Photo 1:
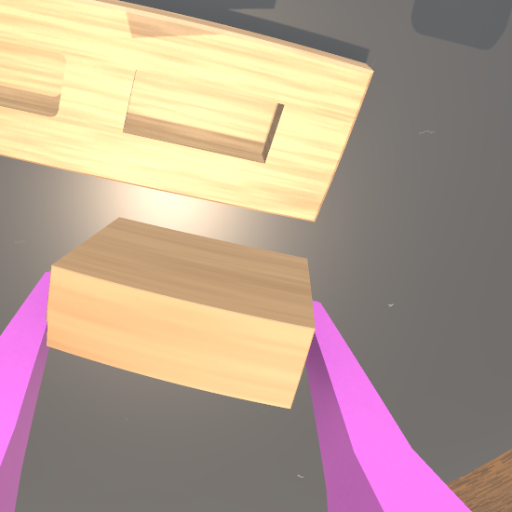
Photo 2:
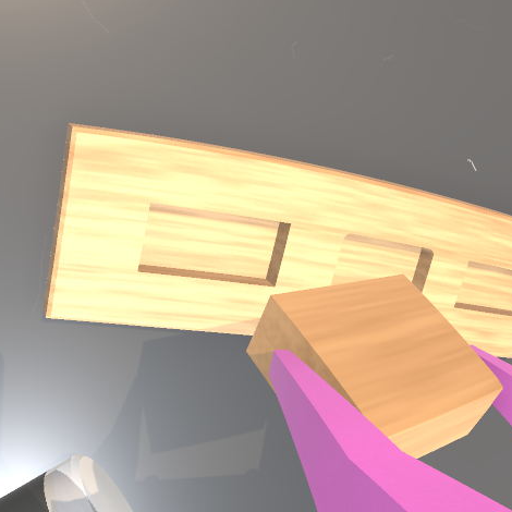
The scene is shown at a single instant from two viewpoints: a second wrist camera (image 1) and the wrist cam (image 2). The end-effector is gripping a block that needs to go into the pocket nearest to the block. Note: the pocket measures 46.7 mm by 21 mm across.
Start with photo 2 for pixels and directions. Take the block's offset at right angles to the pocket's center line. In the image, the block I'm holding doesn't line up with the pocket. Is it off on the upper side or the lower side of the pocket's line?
upper
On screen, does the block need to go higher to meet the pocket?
No
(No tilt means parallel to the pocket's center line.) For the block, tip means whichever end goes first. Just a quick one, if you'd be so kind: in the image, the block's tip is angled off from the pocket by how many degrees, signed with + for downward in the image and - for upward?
-18°
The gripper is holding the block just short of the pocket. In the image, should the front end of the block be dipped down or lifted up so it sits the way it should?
down
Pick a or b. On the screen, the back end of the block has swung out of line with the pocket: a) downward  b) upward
a
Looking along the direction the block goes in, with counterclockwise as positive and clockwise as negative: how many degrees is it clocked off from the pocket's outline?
5°
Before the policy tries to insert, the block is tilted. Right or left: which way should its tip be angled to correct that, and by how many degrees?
Right, 14 degrees
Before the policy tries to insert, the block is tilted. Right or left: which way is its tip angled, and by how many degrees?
Left, 14 degrees
